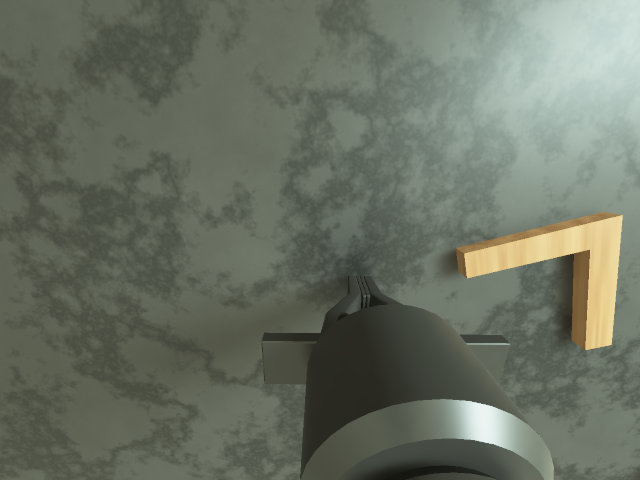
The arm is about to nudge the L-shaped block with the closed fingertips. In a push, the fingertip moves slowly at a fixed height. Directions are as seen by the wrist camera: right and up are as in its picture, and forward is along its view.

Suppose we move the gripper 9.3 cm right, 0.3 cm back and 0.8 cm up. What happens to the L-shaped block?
It slides along with almost no turn.
